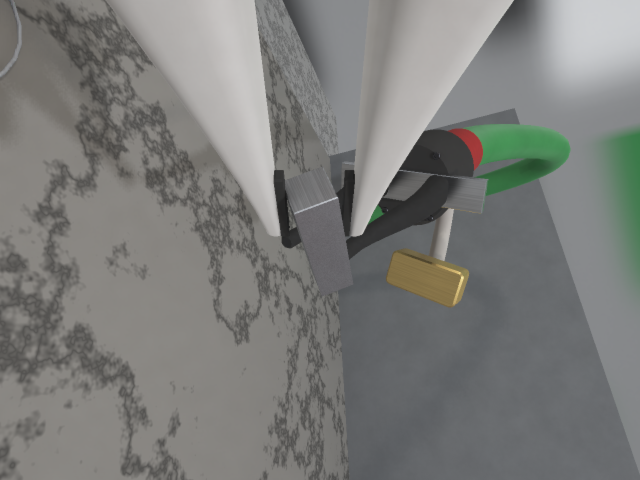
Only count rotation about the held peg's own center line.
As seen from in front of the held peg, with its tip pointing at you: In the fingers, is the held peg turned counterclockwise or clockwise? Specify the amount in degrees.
clockwise, 19 deg

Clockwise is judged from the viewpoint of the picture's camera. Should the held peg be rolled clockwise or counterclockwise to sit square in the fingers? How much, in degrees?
clockwise, 19 deg

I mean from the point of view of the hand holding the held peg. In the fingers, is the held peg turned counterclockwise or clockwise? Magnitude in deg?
counterclockwise, 19 deg

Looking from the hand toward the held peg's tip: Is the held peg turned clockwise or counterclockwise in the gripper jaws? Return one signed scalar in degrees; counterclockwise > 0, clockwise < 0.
19
